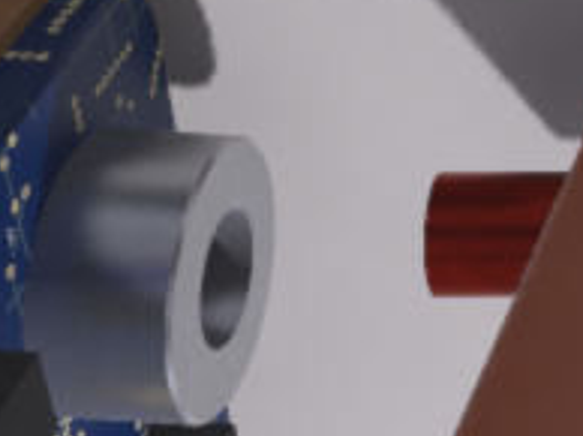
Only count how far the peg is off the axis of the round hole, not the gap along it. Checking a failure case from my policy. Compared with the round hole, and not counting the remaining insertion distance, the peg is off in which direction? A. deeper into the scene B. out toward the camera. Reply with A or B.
B
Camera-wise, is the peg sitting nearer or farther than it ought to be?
nearer
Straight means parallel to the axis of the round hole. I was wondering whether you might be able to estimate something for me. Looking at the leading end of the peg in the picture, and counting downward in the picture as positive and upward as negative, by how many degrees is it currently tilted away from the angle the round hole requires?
+4°
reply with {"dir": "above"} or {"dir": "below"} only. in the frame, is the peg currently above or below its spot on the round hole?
{"dir": "above"}
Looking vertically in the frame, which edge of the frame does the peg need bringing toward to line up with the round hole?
The bottom edge
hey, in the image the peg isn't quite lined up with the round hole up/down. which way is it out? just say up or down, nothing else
up
